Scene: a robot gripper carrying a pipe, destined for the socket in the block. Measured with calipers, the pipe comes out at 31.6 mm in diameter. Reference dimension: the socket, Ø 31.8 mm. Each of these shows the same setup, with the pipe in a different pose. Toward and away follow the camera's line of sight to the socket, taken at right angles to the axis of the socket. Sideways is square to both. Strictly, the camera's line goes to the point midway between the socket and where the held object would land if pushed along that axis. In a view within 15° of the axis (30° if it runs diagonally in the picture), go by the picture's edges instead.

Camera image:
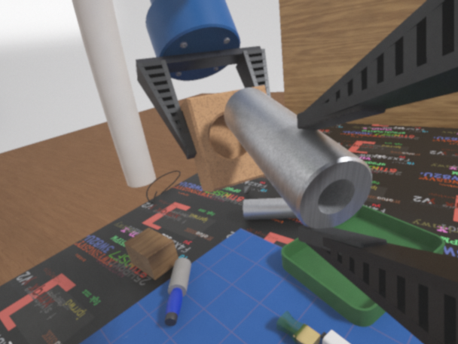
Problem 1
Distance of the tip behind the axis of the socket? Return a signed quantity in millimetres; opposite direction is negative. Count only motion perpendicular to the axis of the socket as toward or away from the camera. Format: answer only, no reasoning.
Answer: 9.1
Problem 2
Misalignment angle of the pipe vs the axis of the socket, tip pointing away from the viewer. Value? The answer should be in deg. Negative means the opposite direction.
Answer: 16.2

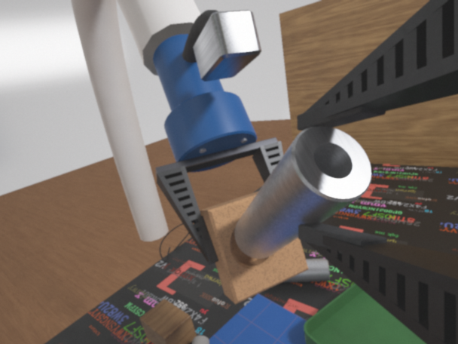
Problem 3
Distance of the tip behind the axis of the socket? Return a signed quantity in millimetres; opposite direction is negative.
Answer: -2.1
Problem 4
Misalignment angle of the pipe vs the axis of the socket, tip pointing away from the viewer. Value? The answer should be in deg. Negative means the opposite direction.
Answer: 12.1

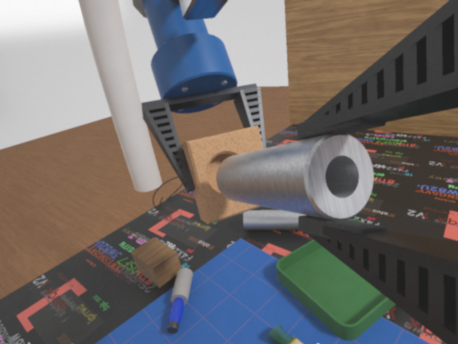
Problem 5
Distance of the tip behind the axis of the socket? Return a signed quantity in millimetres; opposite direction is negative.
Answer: -1.7
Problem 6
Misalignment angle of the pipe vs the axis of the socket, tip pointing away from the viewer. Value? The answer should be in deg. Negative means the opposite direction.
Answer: -1.4
